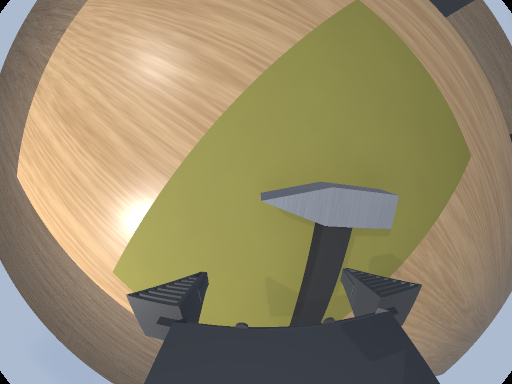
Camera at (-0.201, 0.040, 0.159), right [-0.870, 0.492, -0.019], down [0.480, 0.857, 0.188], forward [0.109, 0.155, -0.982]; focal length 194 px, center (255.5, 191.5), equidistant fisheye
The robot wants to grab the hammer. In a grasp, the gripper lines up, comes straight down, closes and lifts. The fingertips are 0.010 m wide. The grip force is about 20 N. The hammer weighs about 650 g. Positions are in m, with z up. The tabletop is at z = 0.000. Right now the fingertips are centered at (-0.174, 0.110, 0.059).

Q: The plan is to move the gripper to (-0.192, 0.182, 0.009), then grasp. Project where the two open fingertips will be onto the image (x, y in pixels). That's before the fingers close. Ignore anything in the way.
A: (278, 293) and (358, 284)

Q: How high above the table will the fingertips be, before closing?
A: 0.009 m

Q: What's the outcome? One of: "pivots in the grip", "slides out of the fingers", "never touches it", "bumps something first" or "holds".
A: pivots in the grip
